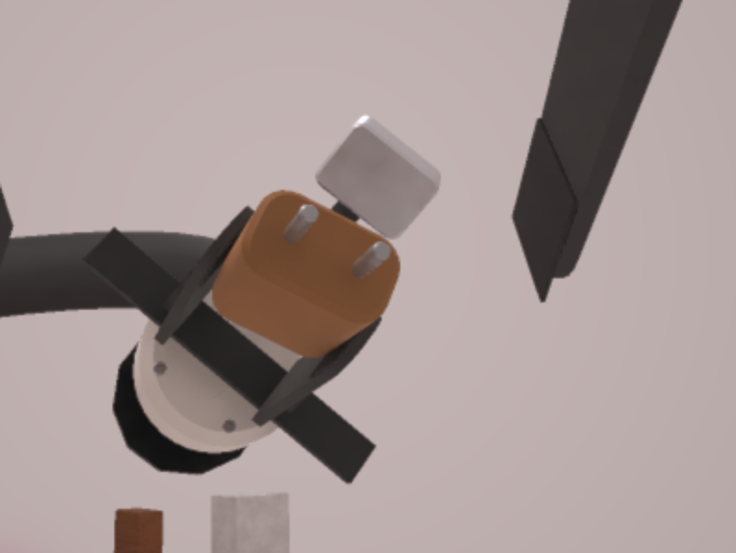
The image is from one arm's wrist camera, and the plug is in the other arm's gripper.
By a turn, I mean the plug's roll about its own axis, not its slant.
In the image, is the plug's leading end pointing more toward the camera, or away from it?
Toward

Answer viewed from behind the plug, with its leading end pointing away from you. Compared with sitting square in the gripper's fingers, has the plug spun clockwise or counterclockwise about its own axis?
Clockwise

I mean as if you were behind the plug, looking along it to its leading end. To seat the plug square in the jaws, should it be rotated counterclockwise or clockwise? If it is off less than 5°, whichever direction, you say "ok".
Counterclockwise
